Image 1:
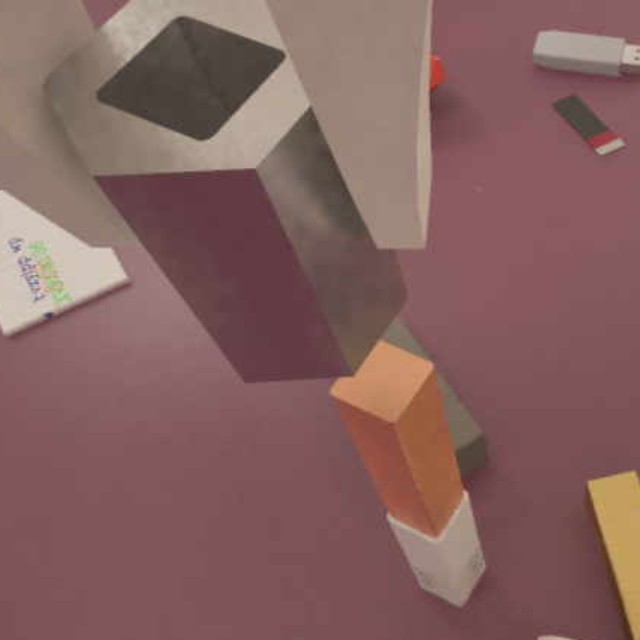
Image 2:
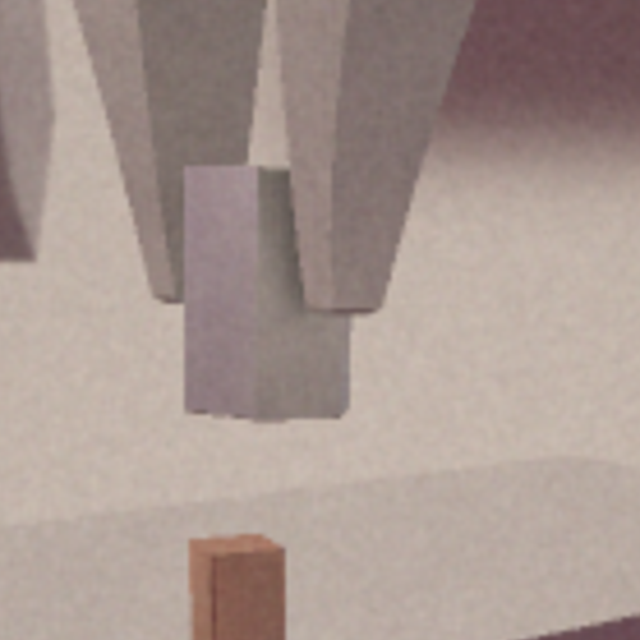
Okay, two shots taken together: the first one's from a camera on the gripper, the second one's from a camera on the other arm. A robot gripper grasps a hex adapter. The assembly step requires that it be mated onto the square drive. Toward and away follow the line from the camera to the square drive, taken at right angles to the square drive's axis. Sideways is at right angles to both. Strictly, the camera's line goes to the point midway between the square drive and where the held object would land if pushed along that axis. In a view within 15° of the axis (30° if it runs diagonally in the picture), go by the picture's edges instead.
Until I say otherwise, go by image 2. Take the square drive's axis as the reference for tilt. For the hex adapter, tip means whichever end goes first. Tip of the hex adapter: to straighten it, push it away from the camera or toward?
Away

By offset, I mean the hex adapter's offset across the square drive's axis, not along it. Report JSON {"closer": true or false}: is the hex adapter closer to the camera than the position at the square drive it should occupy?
{"closer": true}

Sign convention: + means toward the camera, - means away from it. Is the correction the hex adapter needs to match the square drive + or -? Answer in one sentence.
The correction is -.

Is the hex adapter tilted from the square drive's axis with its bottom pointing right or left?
left

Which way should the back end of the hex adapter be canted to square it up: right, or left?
It should be canted left.

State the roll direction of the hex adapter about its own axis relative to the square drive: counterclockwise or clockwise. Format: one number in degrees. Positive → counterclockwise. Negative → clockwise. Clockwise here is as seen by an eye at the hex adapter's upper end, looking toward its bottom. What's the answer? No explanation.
1
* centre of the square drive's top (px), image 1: (382, 378)
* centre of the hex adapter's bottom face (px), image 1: (306, 304)
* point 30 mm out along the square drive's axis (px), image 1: (336, 252)
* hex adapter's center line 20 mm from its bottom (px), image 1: (254, 199)
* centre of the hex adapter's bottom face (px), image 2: (268, 411)
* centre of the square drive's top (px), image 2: (235, 543)
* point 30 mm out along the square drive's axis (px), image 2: (231, 357)
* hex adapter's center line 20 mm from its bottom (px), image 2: (270, 281)
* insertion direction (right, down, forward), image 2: [-0.01, 0.96, 0.28]
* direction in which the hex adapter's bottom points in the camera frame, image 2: [-0.04, 0.97, 0.25]
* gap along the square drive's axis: 21.8 mm
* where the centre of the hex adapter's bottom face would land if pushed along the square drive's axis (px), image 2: (270, 546)
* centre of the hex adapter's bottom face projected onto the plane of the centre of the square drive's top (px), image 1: (344, 389)
